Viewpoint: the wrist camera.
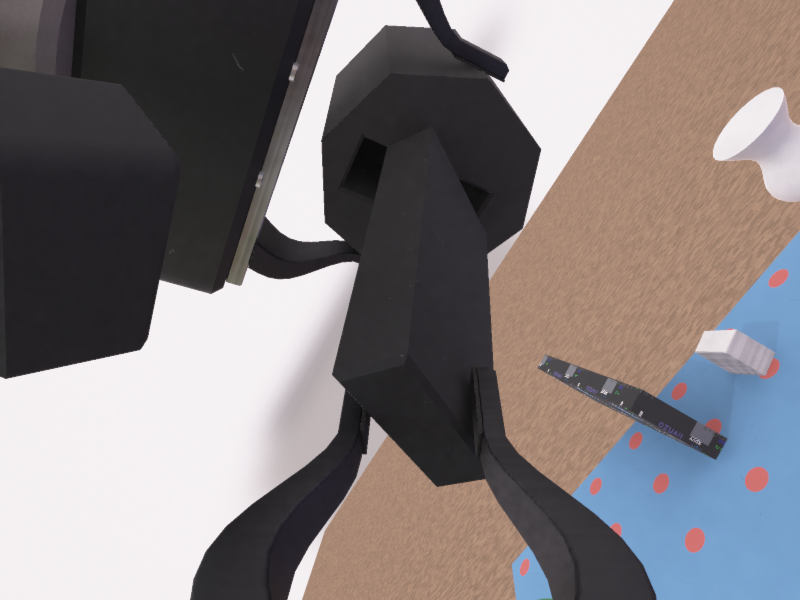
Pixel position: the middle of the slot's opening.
(416, 191)

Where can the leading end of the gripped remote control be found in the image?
(439, 191)

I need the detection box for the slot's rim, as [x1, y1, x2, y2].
[342, 137, 490, 238]

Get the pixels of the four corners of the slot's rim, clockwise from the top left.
(364, 137), (490, 194), (462, 238), (342, 188)

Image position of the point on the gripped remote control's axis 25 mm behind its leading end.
(436, 236)

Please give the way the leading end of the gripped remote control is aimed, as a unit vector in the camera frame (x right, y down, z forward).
[0.09, -0.68, 0.73]

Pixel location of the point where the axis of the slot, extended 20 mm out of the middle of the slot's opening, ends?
(421, 221)

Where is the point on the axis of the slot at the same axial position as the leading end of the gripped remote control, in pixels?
(417, 194)

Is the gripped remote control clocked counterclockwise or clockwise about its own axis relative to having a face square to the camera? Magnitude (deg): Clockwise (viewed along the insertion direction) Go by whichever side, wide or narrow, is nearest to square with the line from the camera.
28.7° counterclockwise

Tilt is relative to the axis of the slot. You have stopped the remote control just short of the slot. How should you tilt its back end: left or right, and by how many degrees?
Right, 8.6°

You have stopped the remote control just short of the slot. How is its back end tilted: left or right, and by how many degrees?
Left, 8.6°

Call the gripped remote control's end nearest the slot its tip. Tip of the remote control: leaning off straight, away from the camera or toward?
Toward

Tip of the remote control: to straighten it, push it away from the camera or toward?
Away

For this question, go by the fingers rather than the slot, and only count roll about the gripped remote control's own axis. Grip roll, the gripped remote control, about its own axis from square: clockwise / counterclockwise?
counterclockwise

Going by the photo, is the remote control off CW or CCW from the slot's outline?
It's off 36.1° CW.

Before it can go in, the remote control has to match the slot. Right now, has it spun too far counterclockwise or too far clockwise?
clockwise
